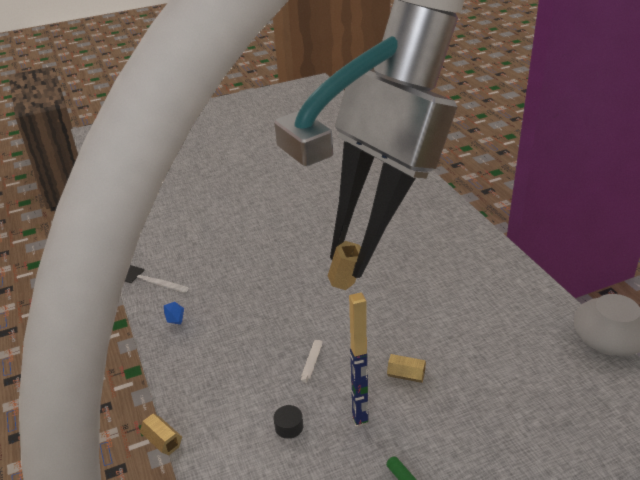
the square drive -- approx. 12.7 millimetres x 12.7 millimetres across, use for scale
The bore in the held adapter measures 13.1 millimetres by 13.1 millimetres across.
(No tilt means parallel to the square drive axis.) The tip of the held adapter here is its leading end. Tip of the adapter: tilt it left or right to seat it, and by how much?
Right by 14°

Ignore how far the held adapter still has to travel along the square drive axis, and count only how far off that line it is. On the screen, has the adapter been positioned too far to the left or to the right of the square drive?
It has been positioned too far to the left.

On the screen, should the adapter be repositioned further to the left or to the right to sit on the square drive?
It should be repositioned further to the right.

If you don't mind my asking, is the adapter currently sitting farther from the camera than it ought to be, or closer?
farther

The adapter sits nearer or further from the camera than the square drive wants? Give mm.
Further, 17 mm.

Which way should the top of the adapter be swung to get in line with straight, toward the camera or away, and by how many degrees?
Away from the camera, 9°
